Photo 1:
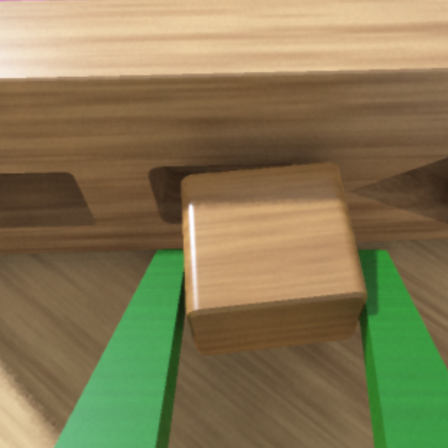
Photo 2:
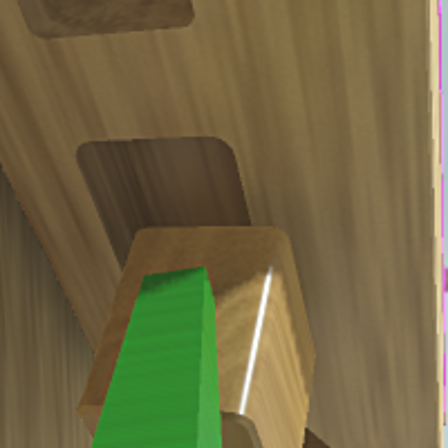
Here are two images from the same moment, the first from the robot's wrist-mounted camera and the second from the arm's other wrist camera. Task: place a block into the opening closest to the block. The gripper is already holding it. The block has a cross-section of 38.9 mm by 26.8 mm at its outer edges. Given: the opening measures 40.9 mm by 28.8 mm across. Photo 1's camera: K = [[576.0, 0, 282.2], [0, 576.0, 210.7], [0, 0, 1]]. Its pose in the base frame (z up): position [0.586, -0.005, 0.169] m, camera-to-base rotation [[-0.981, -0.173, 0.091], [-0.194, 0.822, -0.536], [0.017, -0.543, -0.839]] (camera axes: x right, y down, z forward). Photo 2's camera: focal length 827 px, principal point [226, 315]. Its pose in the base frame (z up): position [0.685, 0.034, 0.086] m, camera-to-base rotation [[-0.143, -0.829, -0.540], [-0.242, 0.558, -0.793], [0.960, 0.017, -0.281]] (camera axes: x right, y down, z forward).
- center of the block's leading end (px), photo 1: [261, 197]
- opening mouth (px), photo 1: [227, 195]
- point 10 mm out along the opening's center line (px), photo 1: [227, 225]
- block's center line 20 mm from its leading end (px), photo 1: [269, 264]
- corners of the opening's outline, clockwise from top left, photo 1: [145, 166], [301, 162], [297, 220], [162, 224]
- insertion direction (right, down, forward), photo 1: [-0.05, -0.84, 0.54]
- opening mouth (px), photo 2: [176, 230]
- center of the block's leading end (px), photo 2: [231, 297]
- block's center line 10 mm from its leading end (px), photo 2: [221, 341]
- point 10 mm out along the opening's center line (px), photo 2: [163, 268]
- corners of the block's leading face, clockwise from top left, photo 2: [137, 227], [282, 225], [313, 357], [191, 353]
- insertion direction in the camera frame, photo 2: [0.20, -0.74, 0.64]
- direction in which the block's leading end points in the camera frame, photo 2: [0.18, -0.79, 0.58]
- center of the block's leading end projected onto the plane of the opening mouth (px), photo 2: [239, 266]
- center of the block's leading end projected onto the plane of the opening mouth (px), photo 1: [260, 173]
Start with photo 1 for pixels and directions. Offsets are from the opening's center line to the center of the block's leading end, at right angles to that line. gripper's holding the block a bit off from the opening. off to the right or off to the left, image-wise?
to the right
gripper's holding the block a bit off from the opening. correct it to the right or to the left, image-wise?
to the left
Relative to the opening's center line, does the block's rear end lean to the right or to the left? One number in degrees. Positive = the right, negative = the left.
4
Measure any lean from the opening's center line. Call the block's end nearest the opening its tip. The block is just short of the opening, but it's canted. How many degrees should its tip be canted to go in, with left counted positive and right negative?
-4°
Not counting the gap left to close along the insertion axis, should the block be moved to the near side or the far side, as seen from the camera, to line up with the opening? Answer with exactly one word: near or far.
far
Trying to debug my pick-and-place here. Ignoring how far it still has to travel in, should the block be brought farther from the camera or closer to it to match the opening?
Farther
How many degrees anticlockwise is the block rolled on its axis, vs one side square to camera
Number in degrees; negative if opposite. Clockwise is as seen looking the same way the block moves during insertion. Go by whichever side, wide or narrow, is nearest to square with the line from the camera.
-3
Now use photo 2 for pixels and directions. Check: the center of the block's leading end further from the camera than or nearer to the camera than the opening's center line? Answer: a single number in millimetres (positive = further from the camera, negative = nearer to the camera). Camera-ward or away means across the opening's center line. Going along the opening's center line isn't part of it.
4
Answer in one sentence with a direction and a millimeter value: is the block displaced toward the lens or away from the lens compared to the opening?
It is displaced 4 mm away from the lens.
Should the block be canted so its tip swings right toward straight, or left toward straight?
Right
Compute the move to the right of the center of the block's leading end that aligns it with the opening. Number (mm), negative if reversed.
-13
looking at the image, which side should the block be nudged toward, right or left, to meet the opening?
left
